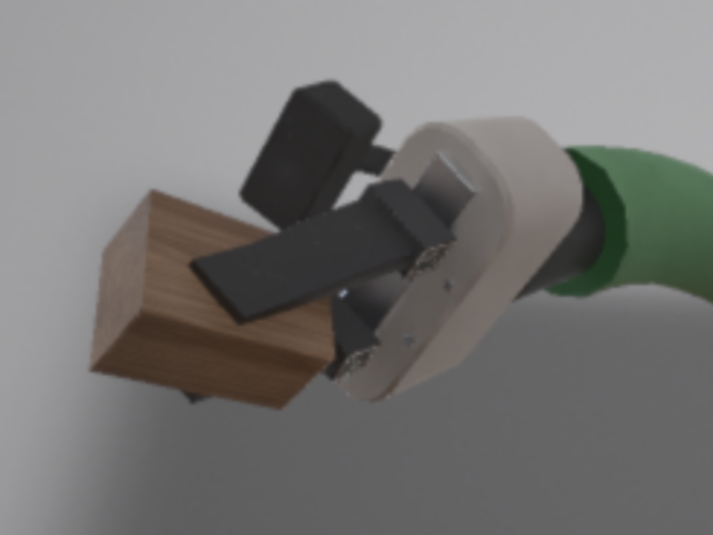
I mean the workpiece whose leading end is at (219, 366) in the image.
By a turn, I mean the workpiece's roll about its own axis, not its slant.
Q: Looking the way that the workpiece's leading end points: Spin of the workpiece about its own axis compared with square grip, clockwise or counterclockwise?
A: Counterclockwise

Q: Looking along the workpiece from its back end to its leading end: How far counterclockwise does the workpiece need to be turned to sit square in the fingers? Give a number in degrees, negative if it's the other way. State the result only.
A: -8
